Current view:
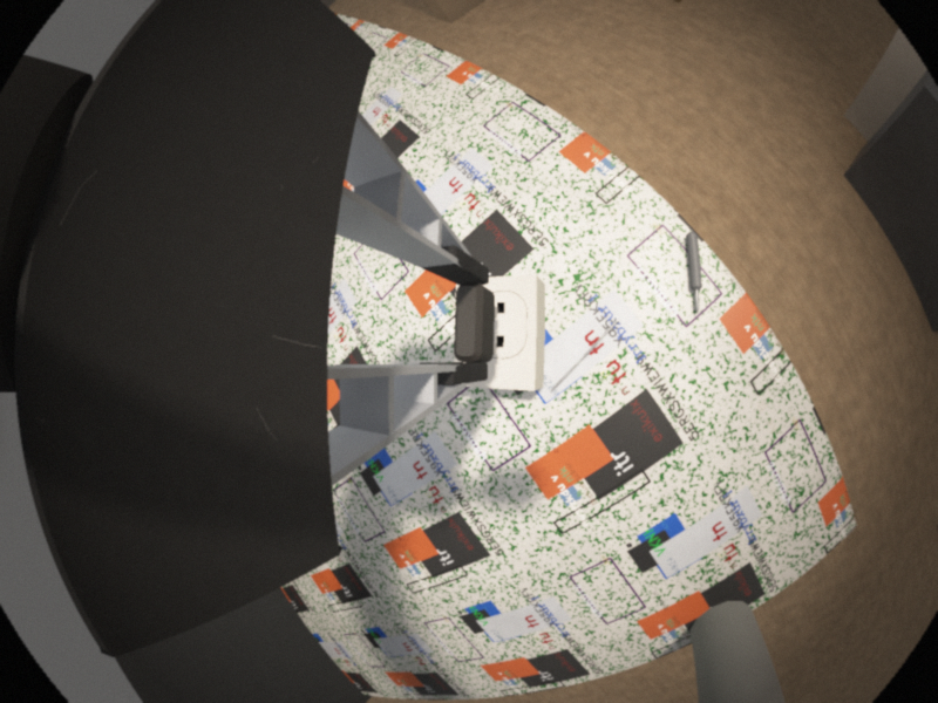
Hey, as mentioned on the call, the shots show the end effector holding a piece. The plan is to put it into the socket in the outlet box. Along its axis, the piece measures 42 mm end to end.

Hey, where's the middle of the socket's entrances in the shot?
[500, 324]
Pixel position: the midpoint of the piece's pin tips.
[494, 330]
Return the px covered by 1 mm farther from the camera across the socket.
1.5
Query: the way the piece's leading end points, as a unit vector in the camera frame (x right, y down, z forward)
[0.39, 0.07, 0.92]
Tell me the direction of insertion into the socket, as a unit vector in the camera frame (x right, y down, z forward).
[0.40, 0.03, 0.91]
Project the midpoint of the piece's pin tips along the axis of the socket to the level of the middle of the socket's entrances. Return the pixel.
[502, 332]
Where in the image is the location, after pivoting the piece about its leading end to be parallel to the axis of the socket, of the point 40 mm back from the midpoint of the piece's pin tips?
[466, 324]
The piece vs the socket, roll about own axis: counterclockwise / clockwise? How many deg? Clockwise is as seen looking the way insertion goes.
counterclockwise, 1°
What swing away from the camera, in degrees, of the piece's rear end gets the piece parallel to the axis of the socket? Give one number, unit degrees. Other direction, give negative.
0
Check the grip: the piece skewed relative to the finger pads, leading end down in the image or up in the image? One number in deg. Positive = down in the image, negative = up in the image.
+2
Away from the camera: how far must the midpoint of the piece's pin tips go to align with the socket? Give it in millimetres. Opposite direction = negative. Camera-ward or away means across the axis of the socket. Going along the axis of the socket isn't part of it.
+2.7
